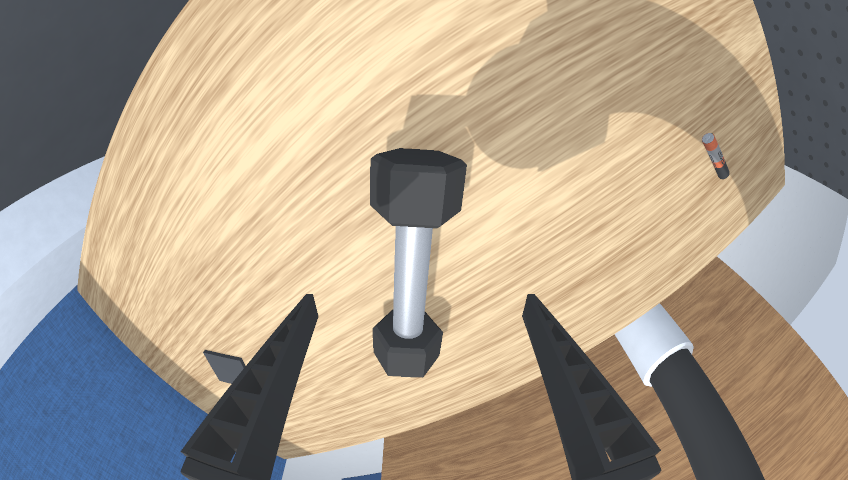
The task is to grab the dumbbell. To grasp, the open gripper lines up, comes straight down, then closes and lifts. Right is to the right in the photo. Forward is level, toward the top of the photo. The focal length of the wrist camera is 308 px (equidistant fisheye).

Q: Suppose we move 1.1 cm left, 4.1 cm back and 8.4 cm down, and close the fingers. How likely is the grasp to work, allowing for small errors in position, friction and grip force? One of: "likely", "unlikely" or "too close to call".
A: likely

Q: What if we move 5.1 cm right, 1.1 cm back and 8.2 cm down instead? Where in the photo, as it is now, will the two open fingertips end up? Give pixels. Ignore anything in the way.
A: [428, 238] and [555, 238]

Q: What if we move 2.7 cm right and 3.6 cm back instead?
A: [383, 361] and [558, 354]
